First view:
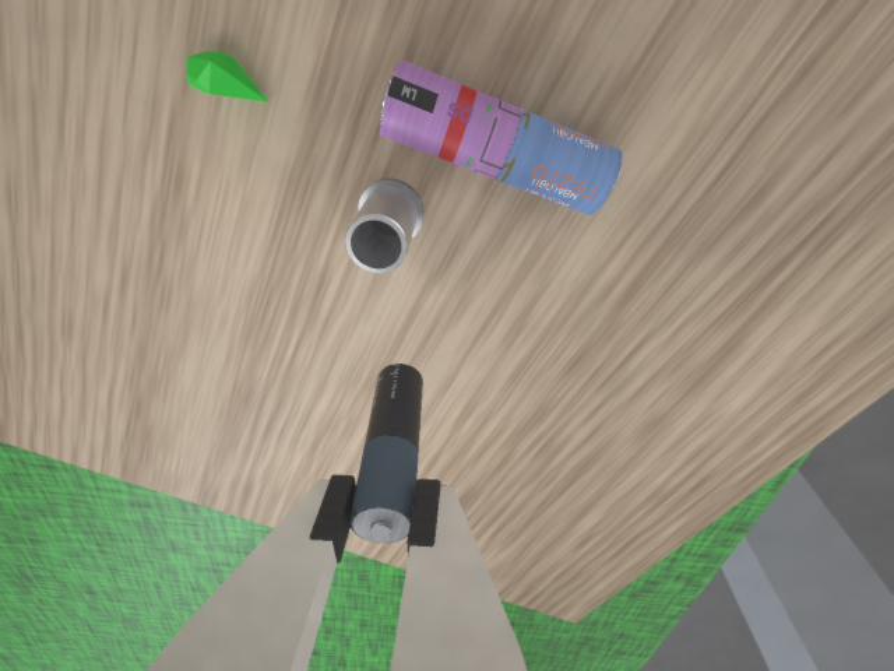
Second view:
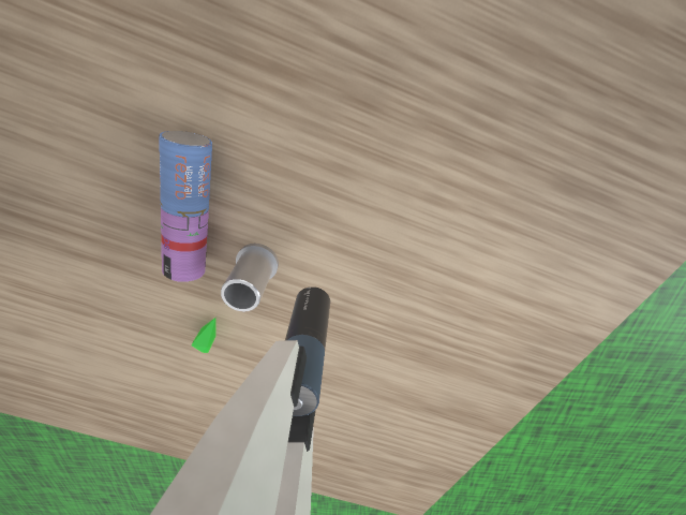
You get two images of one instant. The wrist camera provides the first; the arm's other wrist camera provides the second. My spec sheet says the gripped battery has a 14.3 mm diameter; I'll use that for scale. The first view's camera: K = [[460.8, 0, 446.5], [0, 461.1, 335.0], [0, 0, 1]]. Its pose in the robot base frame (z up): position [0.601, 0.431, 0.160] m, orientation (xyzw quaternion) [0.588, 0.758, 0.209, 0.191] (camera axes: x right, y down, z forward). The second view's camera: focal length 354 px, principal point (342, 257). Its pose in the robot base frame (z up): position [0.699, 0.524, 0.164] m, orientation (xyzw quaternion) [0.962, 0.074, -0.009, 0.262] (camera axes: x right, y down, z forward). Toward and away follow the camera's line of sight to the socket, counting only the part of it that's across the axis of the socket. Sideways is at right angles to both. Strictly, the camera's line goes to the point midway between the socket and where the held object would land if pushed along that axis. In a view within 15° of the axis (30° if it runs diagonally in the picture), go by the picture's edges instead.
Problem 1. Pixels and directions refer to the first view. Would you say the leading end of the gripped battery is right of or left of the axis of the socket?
Right

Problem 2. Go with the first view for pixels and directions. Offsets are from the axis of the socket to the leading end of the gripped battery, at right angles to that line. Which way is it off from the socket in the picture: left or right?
Right

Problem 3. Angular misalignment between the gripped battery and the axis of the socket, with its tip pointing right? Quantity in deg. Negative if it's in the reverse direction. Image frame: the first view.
-3

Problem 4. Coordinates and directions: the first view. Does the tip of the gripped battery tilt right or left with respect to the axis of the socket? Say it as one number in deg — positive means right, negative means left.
-3

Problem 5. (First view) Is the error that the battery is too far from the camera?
Yes

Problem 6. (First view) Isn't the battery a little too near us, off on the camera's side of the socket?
No
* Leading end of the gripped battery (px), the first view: (400, 380)
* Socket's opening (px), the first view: (376, 245)
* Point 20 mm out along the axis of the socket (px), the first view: (362, 274)
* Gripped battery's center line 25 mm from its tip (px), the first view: (392, 441)
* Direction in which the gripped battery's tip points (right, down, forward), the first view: [0.00, -0.56, 0.83]
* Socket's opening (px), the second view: (240, 296)
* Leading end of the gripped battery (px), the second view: (313, 300)
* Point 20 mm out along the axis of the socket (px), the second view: (225, 324)
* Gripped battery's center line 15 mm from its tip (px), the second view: (309, 323)
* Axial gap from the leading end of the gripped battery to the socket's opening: 15.9 mm
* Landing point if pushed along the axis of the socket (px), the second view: (317, 279)
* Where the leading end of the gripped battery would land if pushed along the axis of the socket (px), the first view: (406, 351)

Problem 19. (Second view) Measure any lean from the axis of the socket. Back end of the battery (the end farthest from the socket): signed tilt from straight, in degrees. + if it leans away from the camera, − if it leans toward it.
-3°

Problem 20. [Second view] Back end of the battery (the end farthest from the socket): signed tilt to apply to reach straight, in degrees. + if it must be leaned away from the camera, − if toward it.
3°
